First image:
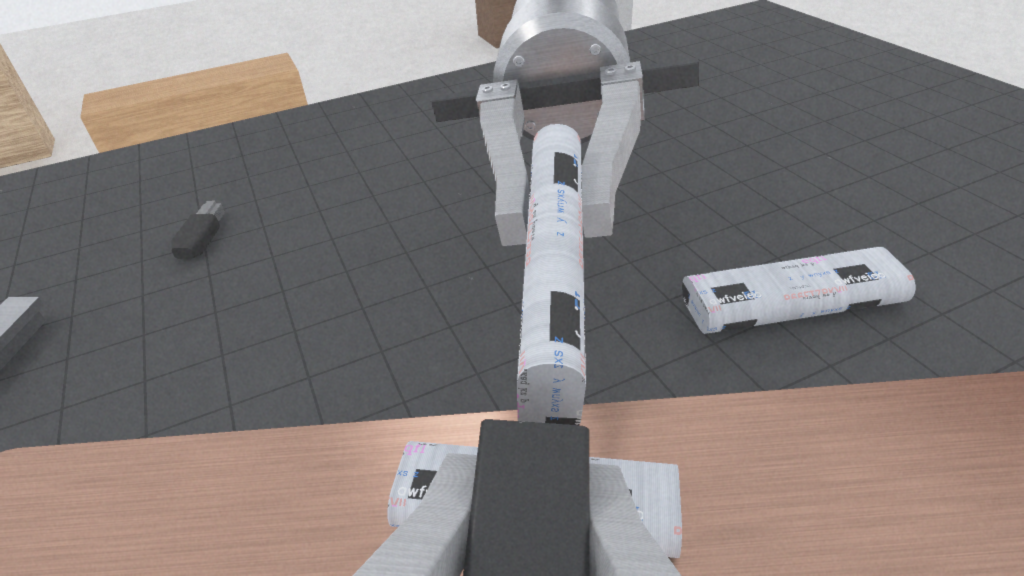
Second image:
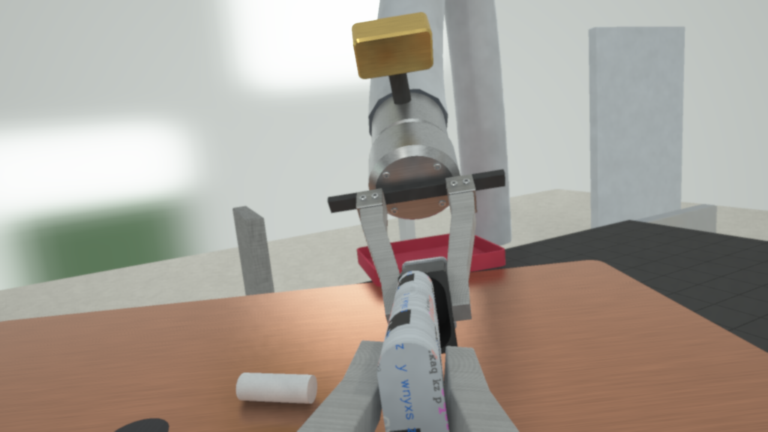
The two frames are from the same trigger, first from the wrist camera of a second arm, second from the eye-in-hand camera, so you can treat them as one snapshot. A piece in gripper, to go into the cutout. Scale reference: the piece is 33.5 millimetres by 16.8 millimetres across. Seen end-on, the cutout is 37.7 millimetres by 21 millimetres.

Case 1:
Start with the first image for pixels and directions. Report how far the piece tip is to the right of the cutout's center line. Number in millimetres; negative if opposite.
3.6

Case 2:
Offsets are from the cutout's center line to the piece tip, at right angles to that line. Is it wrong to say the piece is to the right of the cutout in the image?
No

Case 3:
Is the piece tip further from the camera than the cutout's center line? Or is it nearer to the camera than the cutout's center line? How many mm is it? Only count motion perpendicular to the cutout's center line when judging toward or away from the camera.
Nearer, 7.2 mm

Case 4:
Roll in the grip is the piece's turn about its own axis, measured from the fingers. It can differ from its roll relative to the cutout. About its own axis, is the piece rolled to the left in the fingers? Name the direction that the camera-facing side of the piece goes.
No

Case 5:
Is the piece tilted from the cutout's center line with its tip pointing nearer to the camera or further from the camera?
Nearer

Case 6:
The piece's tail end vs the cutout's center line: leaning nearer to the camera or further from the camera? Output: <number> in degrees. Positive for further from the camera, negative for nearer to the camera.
4

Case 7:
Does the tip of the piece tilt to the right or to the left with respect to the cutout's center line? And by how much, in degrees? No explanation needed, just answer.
Right, 1 degree

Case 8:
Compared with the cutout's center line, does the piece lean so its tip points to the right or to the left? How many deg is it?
Right, 1 degree

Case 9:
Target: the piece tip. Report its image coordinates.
(550, 402)

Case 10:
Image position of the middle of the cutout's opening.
(532, 459)

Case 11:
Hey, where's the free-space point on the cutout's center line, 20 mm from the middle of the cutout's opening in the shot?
(536, 389)

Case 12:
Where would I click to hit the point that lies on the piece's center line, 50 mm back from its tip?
(553, 263)

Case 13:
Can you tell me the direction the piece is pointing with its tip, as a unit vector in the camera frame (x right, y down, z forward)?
[-0.06, 0.73, -0.68]

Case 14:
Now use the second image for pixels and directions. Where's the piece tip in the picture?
(417, 305)

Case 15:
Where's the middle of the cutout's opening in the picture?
(427, 314)

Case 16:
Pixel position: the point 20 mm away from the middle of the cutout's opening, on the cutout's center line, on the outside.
(427, 323)

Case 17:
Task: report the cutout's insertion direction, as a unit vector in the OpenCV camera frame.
[0.11, -0.01, 0.99]

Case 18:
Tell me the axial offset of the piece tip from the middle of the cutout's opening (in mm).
12.3 mm

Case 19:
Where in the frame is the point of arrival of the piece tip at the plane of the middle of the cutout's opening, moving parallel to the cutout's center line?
(418, 300)

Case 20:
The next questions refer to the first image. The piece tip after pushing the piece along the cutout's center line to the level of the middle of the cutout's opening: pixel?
(548, 448)
